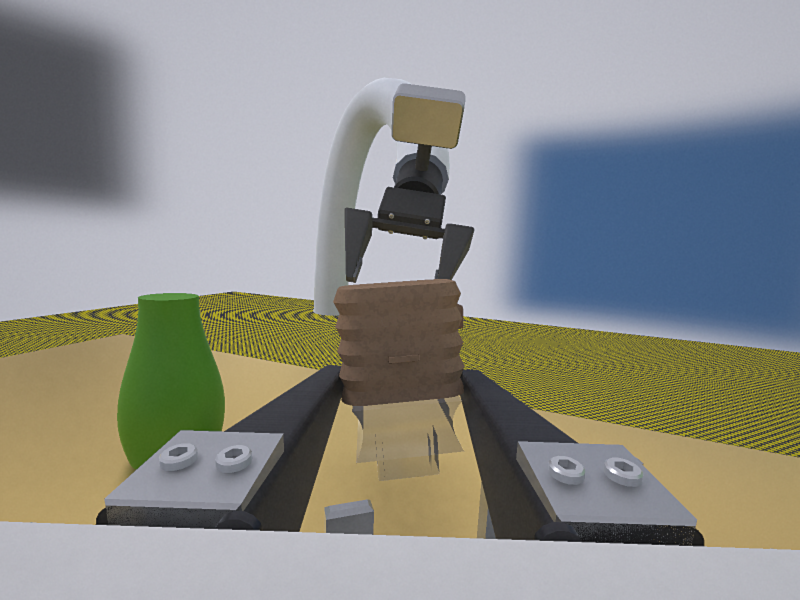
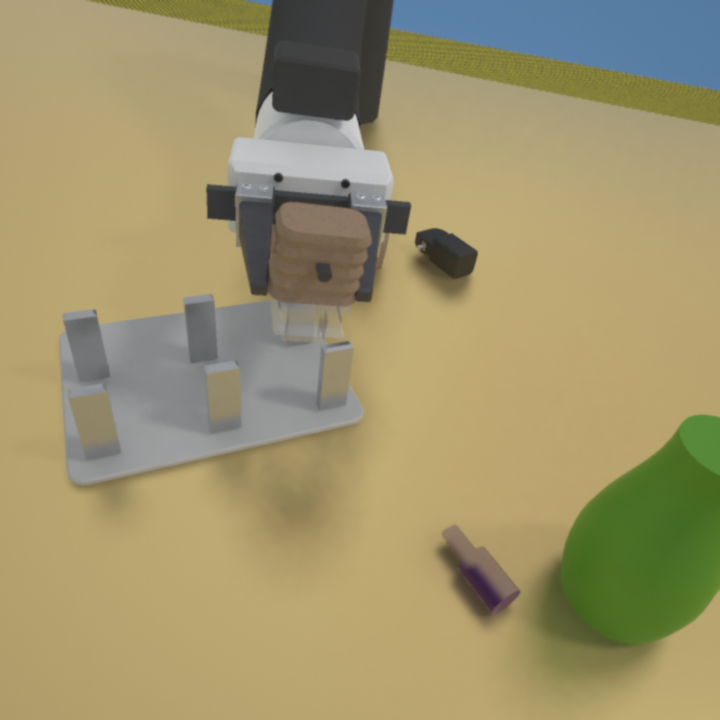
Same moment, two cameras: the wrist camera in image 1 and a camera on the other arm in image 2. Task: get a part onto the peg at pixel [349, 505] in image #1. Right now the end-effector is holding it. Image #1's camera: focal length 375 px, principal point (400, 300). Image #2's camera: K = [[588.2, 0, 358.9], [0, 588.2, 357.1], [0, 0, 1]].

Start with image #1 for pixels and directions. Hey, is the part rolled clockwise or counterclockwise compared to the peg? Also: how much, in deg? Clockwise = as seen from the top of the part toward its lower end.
Clockwise, 12 degrees
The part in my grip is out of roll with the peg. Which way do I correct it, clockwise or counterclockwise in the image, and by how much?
Counterclockwise, by 12°.
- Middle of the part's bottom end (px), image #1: (407, 469)
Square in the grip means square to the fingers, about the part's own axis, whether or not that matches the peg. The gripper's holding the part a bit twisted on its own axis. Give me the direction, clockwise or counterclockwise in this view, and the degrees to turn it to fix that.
Clockwise, 6°
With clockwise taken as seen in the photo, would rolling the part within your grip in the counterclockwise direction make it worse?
Yes
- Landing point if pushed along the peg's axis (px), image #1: (406, 496)
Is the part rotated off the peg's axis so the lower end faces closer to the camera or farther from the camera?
Closer
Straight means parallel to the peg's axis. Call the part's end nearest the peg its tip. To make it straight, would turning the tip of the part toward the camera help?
No
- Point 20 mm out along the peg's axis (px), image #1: (350, 445)
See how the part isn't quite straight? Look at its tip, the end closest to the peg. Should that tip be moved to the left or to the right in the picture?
Left
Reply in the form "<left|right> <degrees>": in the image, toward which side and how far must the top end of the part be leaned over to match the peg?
right 6
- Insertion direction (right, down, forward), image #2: [-0.11, 0.75, 0.65]
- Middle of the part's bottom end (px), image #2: (301, 334)
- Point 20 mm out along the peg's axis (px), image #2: (341, 310)
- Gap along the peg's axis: 9.4 mm
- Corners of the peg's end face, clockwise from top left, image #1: (329, 505), (367, 499), (369, 505), (330, 511)
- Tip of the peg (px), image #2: (337, 344)
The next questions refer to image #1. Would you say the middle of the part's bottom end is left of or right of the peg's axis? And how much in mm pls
Right, 17.9 mm
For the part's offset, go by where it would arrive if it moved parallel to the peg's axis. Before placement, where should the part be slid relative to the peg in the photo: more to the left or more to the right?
It should be slid more to the left.
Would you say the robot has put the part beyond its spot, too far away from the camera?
Yes
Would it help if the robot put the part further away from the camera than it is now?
No
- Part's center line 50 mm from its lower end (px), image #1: (397, 315)
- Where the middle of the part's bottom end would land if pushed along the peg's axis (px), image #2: (300, 350)
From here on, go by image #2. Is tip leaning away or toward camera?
away
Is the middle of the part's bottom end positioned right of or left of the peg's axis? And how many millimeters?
Left, 17.2 mm
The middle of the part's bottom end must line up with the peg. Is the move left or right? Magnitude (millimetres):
Right, 17.2 mm
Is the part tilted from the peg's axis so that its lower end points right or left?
Left
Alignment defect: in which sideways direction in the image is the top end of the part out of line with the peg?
Right
